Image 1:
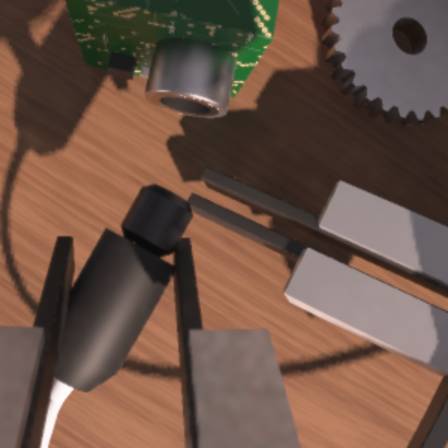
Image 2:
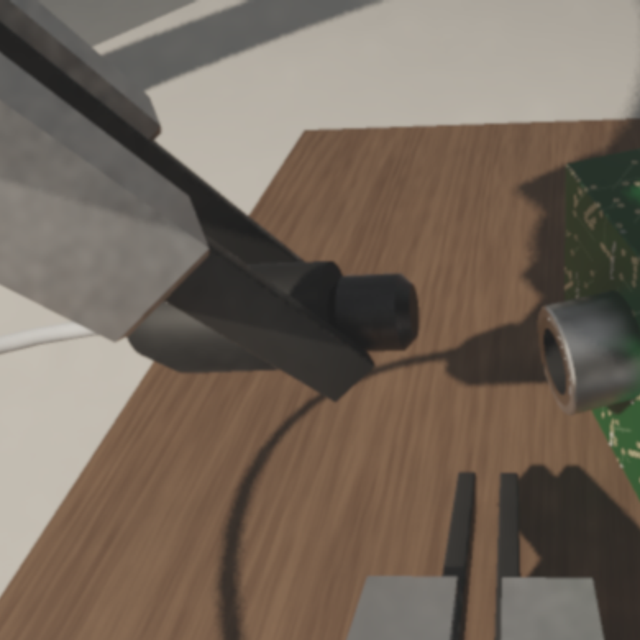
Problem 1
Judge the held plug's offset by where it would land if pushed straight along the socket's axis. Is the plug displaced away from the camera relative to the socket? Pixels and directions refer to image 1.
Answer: No

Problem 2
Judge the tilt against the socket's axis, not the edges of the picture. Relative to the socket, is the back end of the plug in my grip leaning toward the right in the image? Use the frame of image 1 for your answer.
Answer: No

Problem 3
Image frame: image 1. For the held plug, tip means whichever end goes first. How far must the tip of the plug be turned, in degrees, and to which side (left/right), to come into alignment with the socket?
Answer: 16.7 degrees, left

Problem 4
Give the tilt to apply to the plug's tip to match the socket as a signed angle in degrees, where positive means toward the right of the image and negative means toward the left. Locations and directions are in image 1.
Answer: -16.7°

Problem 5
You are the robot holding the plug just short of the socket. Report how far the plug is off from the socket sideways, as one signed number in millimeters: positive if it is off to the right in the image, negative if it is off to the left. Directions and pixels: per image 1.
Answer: +1 mm

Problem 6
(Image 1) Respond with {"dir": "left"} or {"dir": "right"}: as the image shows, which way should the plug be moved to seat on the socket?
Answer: {"dir": "left"}

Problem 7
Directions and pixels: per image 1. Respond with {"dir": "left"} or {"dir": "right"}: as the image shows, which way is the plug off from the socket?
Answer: {"dir": "right"}
